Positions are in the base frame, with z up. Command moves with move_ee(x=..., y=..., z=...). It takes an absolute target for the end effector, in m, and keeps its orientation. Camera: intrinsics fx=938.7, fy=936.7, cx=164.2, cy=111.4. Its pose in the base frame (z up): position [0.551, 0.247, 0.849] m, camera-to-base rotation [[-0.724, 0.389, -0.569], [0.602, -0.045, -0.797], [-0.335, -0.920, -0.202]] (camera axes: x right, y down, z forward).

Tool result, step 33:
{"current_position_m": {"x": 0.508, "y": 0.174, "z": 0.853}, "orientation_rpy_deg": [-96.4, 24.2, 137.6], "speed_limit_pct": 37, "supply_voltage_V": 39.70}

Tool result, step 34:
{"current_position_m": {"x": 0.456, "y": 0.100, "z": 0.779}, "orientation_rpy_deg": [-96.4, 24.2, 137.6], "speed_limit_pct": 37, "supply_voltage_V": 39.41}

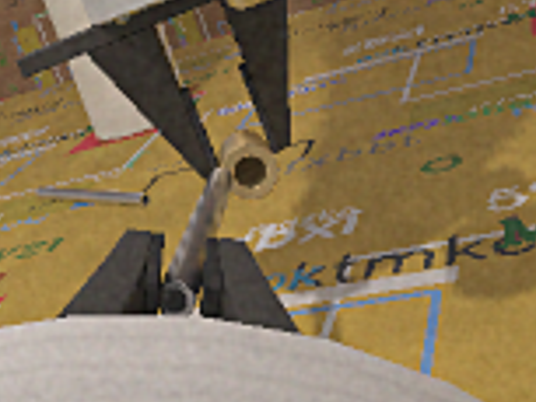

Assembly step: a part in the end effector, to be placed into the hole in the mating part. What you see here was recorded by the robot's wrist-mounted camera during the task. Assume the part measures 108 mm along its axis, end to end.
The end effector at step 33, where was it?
{"x": 0.508, "y": 0.174, "z": 0.853}

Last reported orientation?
[-96.4, 24.2, 137.6]

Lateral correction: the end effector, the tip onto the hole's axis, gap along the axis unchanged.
move_ee(x=0.449, y=0.106, z=0.778)
